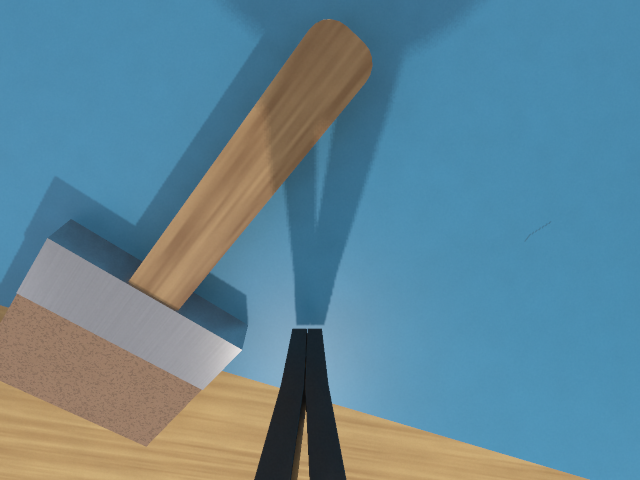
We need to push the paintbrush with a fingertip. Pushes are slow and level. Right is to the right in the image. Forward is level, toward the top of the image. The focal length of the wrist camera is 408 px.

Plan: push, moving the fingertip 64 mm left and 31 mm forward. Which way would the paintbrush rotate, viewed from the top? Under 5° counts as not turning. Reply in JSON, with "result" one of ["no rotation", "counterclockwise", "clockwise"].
{"result": "counterclockwise"}

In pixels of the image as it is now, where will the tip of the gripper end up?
[107, 269]

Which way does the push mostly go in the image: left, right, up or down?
left

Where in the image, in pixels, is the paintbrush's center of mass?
[147, 302]

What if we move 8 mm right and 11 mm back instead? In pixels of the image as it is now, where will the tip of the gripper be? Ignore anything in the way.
[329, 364]

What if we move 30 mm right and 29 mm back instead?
[383, 398]
